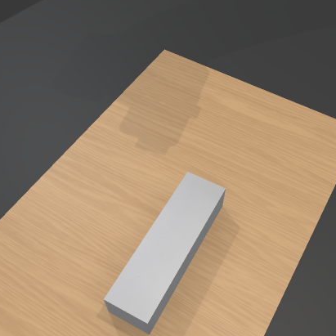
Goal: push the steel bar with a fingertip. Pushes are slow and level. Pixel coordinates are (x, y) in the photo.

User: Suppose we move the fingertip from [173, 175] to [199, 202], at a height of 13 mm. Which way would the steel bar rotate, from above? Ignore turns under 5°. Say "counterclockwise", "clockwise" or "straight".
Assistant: clockwise
